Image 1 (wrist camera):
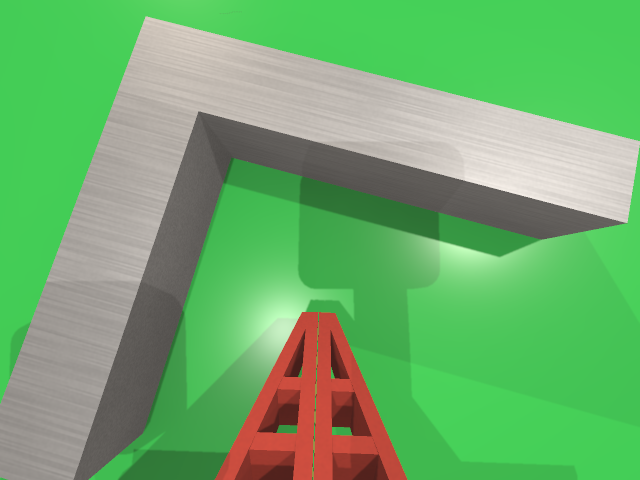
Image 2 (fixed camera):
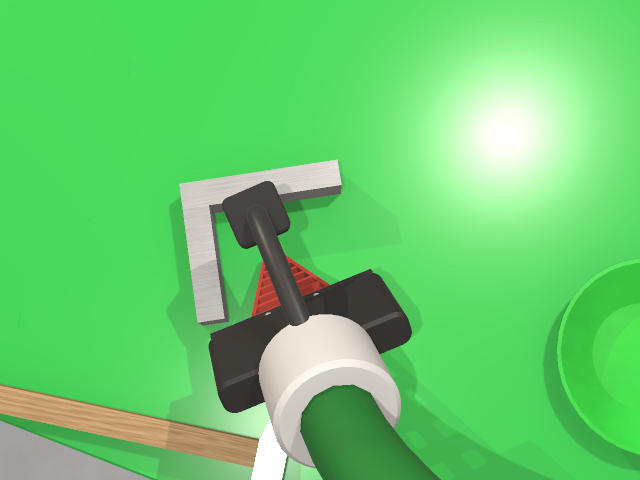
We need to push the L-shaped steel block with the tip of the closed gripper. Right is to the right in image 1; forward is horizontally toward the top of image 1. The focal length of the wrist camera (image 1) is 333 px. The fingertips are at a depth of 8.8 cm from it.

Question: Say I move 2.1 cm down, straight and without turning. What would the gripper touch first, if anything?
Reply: The table

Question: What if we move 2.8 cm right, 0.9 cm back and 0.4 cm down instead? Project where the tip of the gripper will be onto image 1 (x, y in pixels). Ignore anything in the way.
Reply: (419, 357)

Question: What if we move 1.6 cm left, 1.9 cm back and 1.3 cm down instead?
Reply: (262, 387)

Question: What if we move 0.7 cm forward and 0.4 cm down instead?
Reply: (318, 297)

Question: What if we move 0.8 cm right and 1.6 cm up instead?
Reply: (352, 335)
